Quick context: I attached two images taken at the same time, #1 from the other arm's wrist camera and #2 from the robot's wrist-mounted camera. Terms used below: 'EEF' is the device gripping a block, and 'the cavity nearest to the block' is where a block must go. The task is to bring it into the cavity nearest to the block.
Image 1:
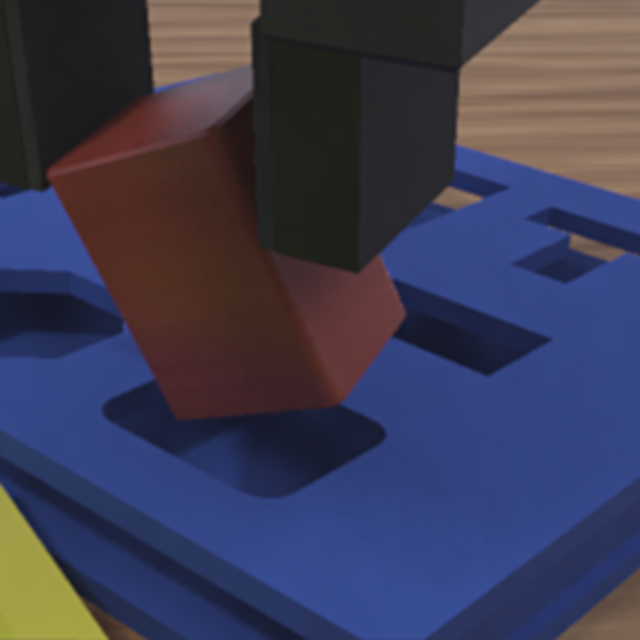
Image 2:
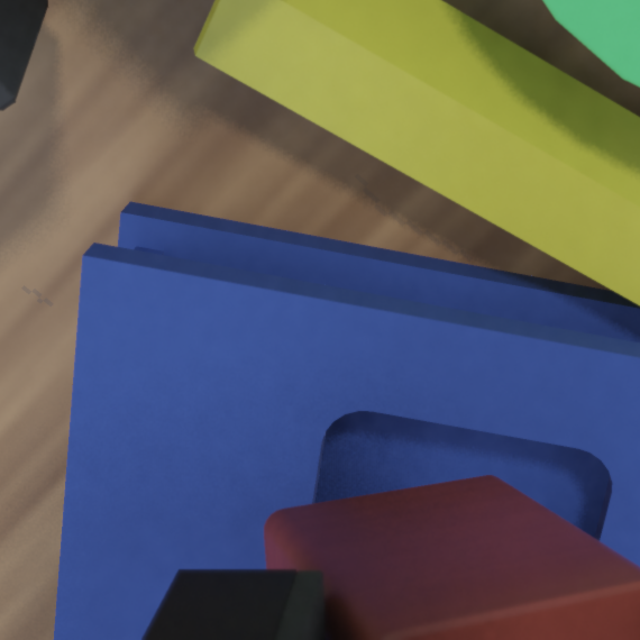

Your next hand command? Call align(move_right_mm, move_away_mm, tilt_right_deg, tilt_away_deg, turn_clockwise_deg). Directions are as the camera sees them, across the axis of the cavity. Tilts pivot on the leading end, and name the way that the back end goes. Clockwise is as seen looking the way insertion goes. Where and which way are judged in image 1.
align(-5.3, 2.2, 28, 0, 11)
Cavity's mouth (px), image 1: (243, 420)
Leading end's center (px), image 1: (290, 368)
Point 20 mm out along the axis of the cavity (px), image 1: (254, 273)
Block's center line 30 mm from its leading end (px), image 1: (183, 148)
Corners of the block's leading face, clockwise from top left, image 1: (249, 336), (407, 314), (339, 406), (176, 421)
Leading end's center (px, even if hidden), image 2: (391, 586)
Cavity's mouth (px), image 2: (453, 534)
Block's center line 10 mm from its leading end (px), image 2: (426, 620)
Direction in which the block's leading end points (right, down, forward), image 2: [-0.39, -0.14, 0.91]
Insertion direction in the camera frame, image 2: [0.03, -0.39, 0.92]
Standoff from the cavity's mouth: 9 mm
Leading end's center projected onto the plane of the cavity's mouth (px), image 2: (400, 538)
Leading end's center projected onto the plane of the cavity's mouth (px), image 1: (284, 432)
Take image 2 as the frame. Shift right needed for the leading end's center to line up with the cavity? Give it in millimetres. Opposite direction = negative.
6
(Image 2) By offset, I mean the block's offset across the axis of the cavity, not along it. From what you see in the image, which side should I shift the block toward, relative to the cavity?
The right
